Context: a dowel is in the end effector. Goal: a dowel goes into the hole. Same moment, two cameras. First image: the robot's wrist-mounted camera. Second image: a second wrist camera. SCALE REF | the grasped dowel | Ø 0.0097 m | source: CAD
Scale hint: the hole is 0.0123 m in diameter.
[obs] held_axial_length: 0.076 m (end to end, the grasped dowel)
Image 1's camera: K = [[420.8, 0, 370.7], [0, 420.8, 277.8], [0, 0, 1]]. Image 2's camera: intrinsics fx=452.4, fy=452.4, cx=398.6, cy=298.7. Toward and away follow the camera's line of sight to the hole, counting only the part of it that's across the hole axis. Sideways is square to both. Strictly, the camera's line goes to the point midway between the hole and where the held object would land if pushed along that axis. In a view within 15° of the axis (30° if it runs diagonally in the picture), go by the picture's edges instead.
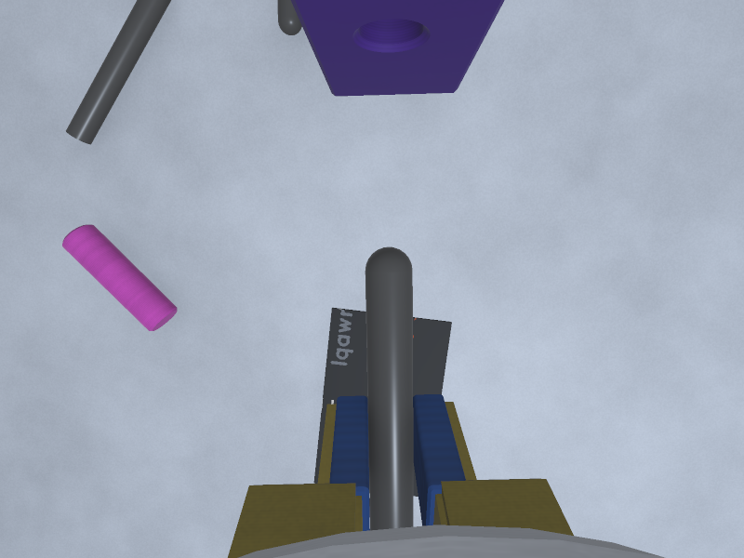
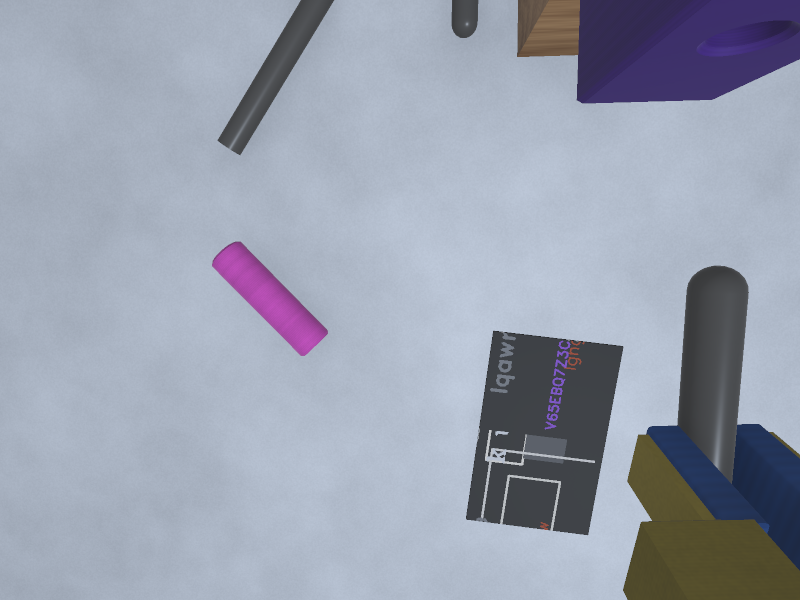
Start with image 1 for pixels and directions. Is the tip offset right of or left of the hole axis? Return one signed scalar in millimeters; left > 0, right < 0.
1.0
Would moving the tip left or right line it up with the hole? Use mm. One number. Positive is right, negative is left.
1.0
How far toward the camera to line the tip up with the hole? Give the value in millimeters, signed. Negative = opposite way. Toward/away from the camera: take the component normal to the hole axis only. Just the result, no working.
1.1
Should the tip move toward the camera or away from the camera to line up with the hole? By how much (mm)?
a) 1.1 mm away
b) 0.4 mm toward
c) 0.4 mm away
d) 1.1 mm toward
d
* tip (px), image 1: [388, 247]
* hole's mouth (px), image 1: [391, 37]
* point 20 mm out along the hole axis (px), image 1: [392, 146]
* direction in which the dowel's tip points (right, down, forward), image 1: [-0.02, -0.99, -0.14]
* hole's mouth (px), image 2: [746, 40]
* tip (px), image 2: [718, 266]
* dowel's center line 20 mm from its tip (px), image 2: [710, 368]
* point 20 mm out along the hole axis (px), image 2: [736, 158]
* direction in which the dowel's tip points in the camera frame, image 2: [-0.02, -0.99, -0.14]
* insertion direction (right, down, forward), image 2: [-0.02, -0.99, -0.14]
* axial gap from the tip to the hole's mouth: 39.6 mm
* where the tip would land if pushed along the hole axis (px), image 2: [736, 42]
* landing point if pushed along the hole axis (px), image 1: [386, 39]
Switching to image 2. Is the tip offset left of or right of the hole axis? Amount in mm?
1.4 mm left
